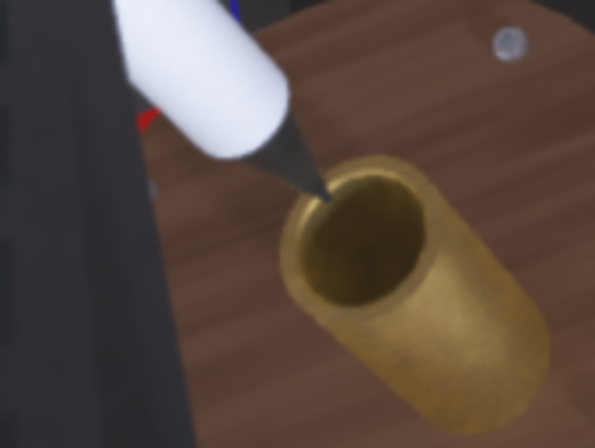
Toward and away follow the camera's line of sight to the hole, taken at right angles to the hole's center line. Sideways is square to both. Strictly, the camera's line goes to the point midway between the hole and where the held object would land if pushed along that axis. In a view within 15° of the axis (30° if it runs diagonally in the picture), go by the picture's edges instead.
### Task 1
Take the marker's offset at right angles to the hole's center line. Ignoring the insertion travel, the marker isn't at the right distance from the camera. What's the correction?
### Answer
Move it farther from the camera.
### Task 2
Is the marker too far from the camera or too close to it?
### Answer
Too close to the camera, by 0.8 mm.
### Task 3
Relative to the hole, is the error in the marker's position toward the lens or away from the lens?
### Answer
Toward the lens
